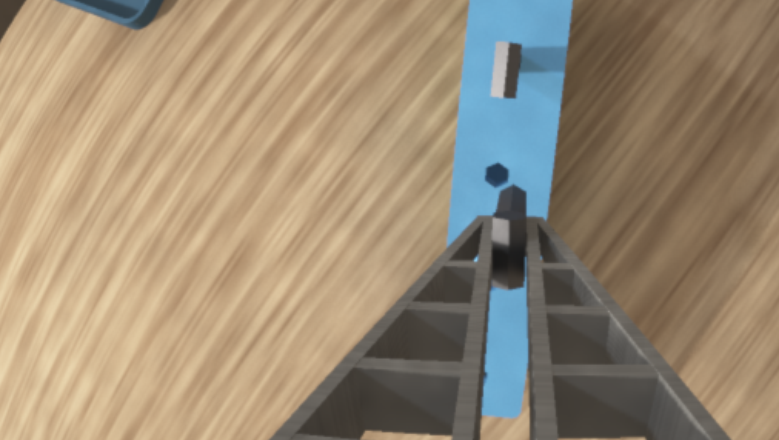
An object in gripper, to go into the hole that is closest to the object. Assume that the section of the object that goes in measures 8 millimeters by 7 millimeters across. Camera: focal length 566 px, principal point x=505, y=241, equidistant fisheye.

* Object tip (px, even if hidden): x=513, y=198
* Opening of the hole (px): x=497, y=175
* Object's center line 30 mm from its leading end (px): x=509, y=231
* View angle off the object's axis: 14°
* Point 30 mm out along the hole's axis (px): x=492, y=193
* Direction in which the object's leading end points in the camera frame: [0.04, -0.30, 0.95]
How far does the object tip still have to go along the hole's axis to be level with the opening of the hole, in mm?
Hard to tell from nearly end-on: roughly 22 to 41 mm. A look from the side would settle it.
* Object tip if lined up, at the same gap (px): x=492, y=196
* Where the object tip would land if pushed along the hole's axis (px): x=514, y=177
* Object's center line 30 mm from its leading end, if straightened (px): x=511, y=227
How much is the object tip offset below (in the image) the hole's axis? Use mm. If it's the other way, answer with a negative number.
+0.6
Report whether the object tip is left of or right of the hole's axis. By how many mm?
Right, 5.5 mm
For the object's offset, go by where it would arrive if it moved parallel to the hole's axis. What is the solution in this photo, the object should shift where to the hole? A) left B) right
A
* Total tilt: 2°
